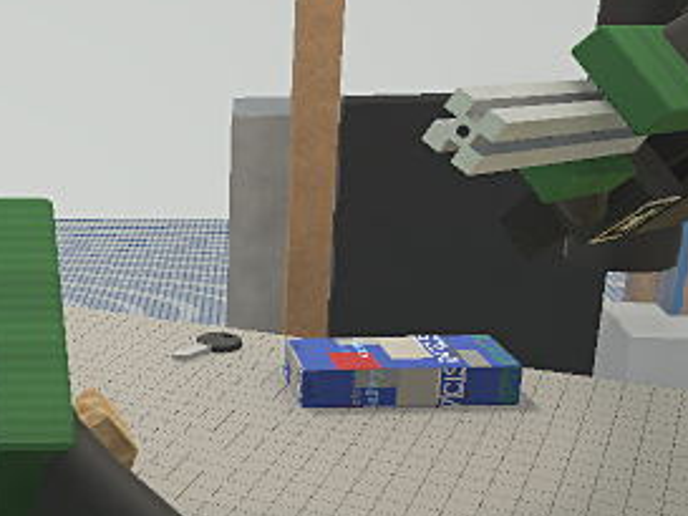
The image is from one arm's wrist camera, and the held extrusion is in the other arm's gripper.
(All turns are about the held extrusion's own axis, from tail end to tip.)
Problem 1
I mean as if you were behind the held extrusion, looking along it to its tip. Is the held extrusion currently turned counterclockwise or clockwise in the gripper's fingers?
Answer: Clockwise
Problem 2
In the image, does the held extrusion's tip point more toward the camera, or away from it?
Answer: Toward
